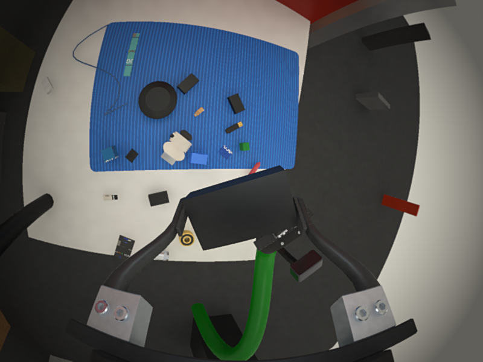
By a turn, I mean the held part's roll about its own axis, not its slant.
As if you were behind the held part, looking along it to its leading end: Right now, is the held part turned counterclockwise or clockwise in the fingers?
Counterclockwise
